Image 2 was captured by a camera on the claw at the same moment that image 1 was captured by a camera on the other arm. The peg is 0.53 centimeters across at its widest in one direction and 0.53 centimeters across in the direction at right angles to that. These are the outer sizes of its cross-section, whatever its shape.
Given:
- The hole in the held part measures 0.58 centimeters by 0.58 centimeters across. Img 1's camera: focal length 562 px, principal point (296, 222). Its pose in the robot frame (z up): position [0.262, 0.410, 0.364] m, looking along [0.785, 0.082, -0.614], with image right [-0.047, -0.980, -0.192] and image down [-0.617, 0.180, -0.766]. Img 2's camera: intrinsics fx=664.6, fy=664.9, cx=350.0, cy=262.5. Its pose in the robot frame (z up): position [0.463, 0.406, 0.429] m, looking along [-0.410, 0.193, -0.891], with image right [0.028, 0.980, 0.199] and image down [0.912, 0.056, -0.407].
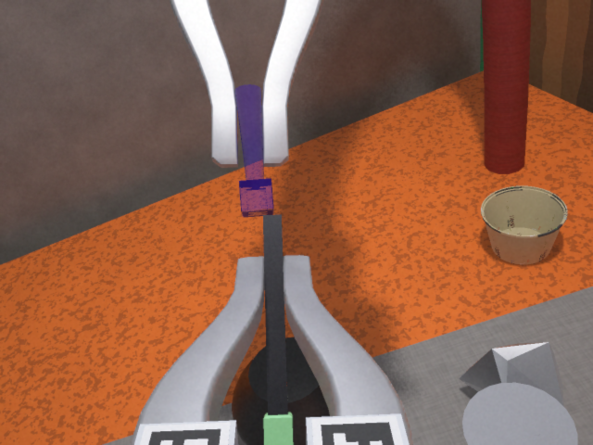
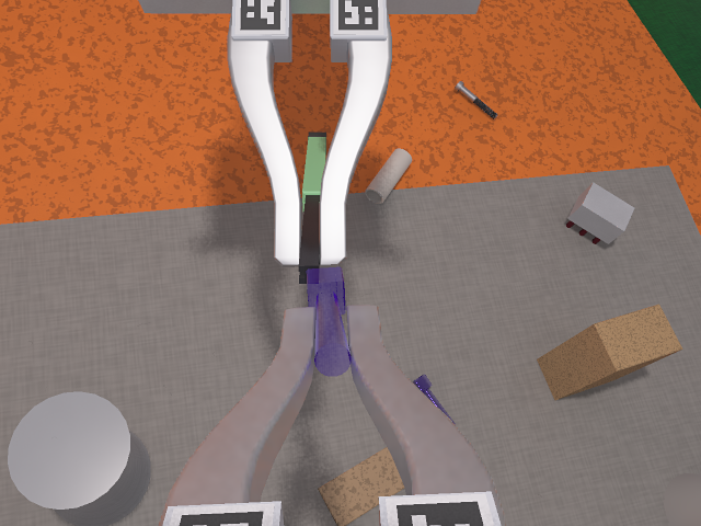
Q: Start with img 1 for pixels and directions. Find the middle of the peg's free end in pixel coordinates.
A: (272, 216)
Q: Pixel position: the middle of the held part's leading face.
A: (257, 213)
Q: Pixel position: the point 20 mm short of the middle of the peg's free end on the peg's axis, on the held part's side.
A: (270, 151)
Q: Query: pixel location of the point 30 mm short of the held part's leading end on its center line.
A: (250, 116)
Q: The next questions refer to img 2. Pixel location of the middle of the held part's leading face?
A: (325, 283)
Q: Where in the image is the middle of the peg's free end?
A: (308, 274)
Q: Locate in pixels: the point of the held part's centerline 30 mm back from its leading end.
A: (330, 340)
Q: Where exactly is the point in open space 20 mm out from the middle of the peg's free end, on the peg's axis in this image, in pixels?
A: (306, 312)
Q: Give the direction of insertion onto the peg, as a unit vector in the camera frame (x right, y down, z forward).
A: [-0.03, -0.44, 0.90]
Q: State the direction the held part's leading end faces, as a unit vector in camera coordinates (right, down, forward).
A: [-0.08, -0.40, 0.91]
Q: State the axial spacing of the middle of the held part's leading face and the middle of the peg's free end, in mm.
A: 1.6 mm
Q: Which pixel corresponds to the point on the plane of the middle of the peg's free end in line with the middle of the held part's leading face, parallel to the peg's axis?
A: (325, 281)
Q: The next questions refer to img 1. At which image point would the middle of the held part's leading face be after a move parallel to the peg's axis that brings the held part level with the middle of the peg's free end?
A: (257, 218)
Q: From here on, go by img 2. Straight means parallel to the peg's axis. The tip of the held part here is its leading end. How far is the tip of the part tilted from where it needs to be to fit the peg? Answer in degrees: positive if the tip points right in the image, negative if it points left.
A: -2.9°
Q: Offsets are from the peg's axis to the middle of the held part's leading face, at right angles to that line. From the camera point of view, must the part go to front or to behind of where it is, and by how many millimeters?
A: To front, 1.7 mm
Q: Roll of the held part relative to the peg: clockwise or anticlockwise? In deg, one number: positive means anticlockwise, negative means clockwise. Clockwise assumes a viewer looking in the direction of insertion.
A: 2.3
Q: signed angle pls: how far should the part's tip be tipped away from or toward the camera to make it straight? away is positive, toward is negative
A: -2.7°
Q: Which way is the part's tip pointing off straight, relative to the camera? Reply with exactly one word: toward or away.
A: away
